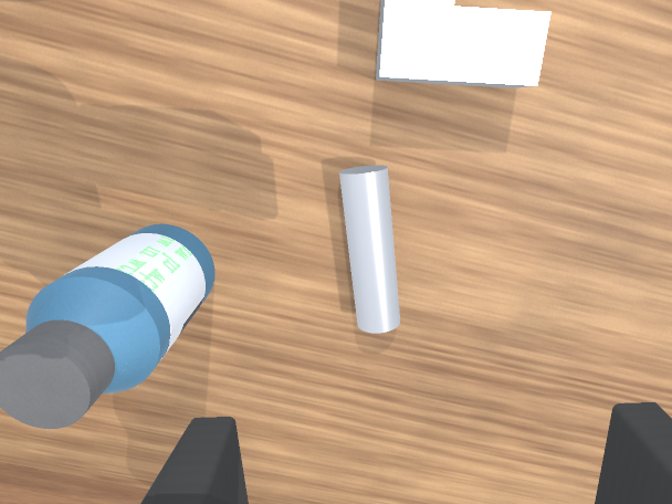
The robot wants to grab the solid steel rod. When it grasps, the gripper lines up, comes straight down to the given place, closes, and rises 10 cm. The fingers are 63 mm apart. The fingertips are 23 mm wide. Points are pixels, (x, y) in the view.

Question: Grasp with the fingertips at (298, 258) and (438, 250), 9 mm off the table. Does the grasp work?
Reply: Yes
